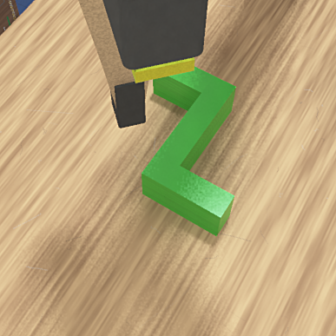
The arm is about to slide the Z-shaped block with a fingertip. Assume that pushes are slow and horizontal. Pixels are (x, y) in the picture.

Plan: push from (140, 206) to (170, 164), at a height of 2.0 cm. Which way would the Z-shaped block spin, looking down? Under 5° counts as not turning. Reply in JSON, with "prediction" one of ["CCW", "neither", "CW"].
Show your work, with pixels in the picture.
In the picture, it goes mostly up.
The center of mass is at (190, 139).
The push's line passes through the center of mass.
Pushing up, through the center of mass, slides it with almost no turn.
Answer: {"prediction": "neither"}
